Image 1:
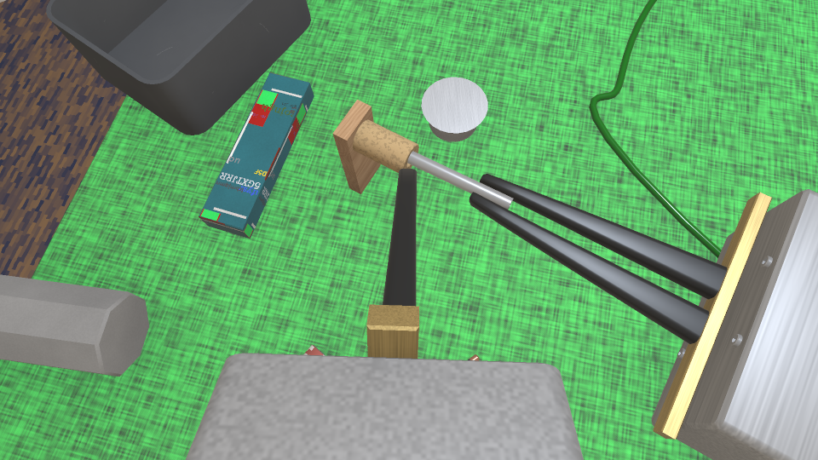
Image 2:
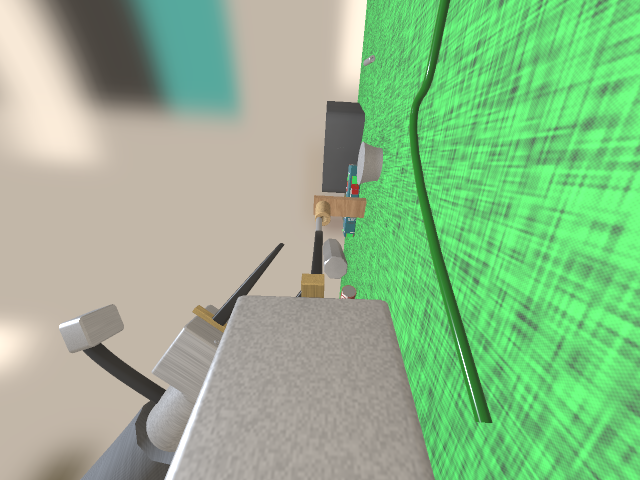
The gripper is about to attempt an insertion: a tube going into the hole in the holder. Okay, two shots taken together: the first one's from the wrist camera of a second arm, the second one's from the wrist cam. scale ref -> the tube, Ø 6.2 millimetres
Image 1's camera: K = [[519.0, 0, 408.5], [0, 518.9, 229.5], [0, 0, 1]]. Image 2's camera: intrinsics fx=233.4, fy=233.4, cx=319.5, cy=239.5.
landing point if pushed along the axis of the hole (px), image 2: (319, 219)
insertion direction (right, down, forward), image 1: [-0.86, -0.46, 0.20]
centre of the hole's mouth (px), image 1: (410, 160)
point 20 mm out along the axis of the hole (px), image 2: (322, 229)
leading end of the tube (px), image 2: (319, 219)

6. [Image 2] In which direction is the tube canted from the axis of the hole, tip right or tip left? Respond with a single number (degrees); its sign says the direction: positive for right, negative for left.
-1
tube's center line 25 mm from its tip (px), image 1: (458, 179)
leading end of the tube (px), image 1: (410, 157)
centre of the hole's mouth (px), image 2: (322, 219)
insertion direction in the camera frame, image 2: [0.02, -0.57, 0.82]
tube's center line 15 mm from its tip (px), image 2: (319, 226)

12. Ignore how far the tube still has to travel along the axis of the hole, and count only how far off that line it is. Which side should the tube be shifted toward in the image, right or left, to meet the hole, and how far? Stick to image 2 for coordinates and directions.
Right, 4 mm

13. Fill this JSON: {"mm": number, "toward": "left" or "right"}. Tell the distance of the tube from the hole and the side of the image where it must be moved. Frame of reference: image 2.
{"mm": 4, "toward": "right"}
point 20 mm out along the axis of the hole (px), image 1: (447, 178)
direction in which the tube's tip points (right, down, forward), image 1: [-0.88, -0.44, 0.18]
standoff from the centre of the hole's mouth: 0 mm
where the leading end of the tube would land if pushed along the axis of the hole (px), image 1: (410, 156)

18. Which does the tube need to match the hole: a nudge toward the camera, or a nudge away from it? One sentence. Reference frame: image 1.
It needs a nudge away from the camera.
